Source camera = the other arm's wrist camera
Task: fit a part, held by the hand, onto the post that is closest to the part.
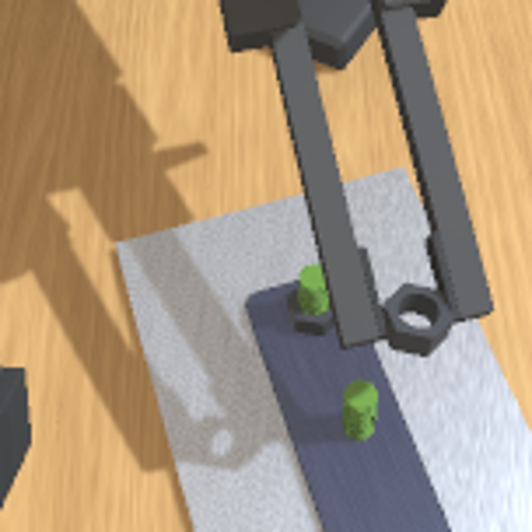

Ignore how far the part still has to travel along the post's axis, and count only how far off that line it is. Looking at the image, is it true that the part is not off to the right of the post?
No

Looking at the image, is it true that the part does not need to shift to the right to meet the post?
Yes

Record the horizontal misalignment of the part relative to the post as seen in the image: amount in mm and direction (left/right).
13 mm right
